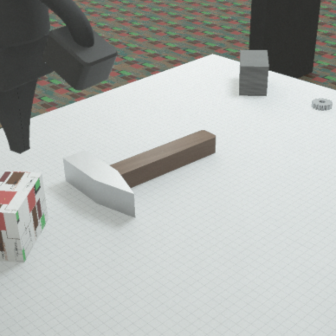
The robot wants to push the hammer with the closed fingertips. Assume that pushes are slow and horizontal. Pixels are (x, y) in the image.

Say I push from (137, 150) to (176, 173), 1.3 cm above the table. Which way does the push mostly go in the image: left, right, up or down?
right

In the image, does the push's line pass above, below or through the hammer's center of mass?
Above it

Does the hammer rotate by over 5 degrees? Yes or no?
Yes
